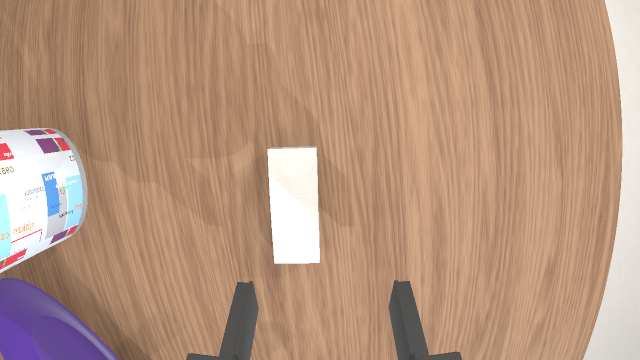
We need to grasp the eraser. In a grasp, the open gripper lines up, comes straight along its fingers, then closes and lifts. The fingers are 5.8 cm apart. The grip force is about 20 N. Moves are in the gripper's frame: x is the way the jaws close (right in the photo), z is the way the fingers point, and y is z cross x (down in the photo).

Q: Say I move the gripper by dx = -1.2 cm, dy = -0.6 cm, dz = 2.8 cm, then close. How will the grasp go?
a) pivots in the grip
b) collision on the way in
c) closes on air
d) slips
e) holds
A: e
